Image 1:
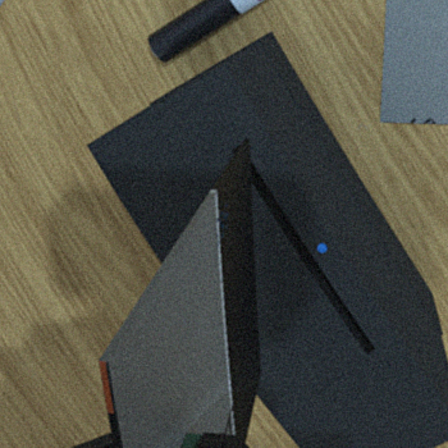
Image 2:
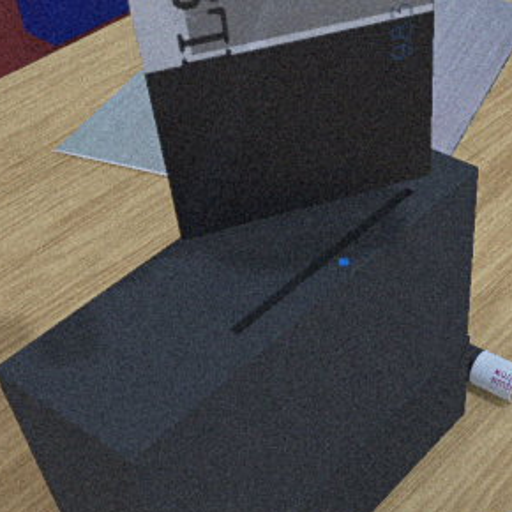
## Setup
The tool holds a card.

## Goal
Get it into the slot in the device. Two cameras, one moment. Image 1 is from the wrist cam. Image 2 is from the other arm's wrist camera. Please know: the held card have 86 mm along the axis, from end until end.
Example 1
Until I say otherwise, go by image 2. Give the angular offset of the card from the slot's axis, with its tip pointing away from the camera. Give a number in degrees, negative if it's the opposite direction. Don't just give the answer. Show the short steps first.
If it were straight, the card would be seen about 54° from end-on
It's seen about 54° from end-on
Its tail end leans 54 - 54 = 0°
Answer: 0

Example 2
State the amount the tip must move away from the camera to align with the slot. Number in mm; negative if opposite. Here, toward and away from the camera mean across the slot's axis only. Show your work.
Image 2: tip at (309, 205), slot at (328, 255)
Image 1: tip at (252, 263), slot at (305, 256)
Let g be the gap along the axis, d the offset away from image 2's camera, and s the offset to the right in image 2
s ≈ -2.9 mm
In image 2 it looks 10.3 mm out along the axis: 0.78 g + 0.62 d + 0.01 s = 10.3
In image 1 it looks -10.5 mm across the axis (right is positive): -0.99 d + 0.13 s = -10.5
Solving: g = 5.1 mm, d = 10.2 mm
Answer: -10.2

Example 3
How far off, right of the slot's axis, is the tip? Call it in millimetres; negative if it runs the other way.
-2.9

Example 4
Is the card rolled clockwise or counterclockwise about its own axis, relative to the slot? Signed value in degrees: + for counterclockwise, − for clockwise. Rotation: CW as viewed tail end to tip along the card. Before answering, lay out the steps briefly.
Across its tip, its midline runs from (188, 237) to (423, 175)
Matched to the slot, that would run from (223, 271) to (385, 148)
So it's rolled about 30° clockwise
Answer: -30
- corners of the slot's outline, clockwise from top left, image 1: (231, 150), (241, 144), (376, 349), (366, 354)
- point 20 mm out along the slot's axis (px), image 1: (299, 296)
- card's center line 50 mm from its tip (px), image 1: (207, 395)
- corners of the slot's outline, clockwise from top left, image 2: (228, 329), (405, 187), (414, 191), (238, 335)
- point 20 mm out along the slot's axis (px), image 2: (321, 170)
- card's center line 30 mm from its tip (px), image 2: (296, 68)
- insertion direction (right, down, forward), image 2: [0.02, 0.66, 0.75]
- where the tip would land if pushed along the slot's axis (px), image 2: (311, 225)
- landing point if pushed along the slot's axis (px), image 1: (255, 254)

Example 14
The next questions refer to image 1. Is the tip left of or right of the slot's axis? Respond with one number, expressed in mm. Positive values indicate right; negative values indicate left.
-10.4

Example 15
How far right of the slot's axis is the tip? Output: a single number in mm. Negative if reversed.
-10.4
